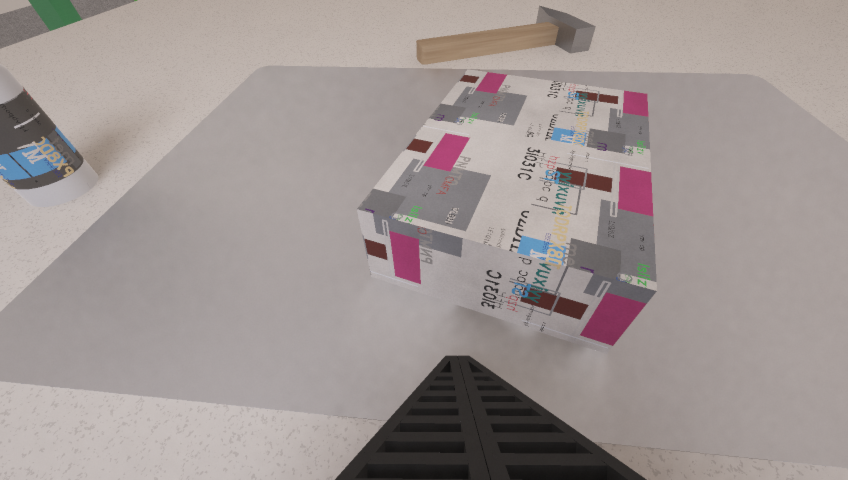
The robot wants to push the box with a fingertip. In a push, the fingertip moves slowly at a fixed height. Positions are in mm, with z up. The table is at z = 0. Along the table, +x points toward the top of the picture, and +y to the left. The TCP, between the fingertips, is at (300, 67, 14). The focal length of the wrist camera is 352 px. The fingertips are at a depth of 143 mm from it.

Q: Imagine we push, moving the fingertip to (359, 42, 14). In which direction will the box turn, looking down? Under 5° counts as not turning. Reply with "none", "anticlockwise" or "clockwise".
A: none
